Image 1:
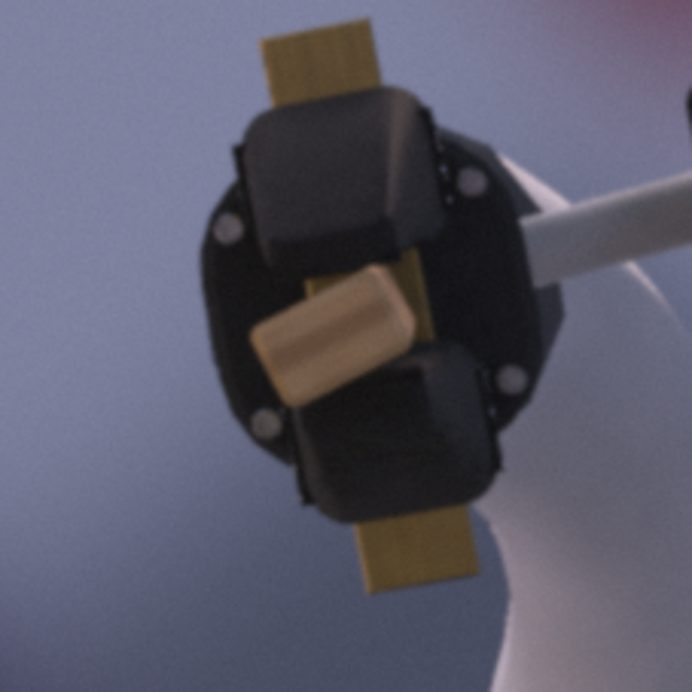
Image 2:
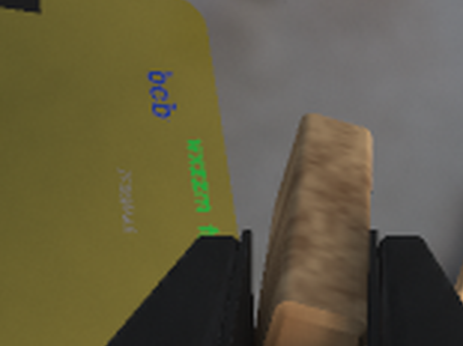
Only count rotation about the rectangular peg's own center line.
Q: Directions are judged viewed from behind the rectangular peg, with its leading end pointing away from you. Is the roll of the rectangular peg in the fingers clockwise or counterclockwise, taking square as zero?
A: clockwise
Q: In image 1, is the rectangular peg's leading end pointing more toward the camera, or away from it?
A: toward
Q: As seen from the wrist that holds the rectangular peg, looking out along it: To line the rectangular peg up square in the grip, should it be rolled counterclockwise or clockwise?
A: counterclockwise
